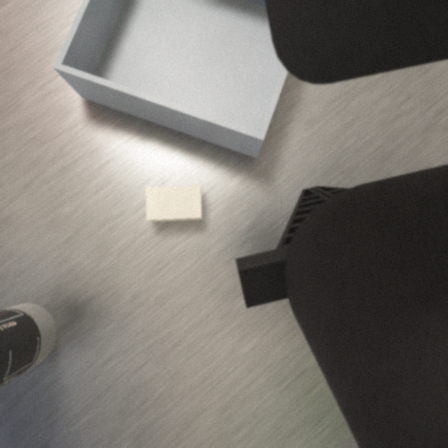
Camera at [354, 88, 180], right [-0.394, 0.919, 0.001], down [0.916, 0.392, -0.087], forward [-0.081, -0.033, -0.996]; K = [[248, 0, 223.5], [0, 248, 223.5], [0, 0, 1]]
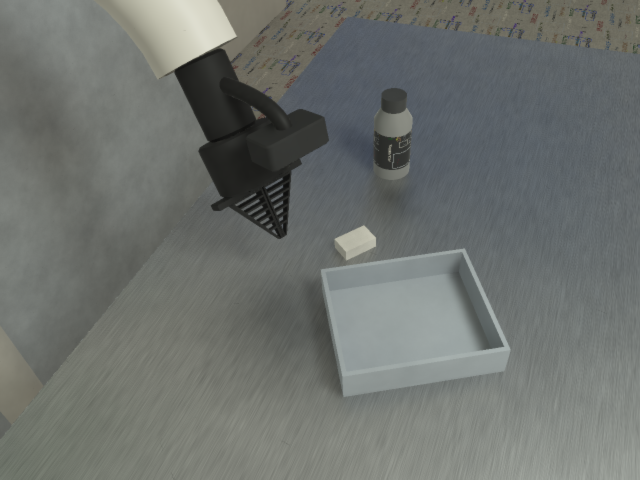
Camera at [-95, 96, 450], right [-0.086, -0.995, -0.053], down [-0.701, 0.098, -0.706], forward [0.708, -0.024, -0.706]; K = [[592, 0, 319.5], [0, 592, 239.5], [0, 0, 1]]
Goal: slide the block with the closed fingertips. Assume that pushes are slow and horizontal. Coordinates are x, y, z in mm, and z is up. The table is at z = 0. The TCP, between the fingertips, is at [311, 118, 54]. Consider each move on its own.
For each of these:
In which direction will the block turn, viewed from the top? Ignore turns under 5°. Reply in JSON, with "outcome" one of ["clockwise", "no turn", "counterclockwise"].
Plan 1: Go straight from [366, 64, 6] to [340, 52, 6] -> {"outcome": "counterclockwise"}
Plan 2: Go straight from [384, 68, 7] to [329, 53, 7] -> {"outcome": "counterclockwise"}
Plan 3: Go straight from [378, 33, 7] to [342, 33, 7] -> {"outcome": "clockwise"}
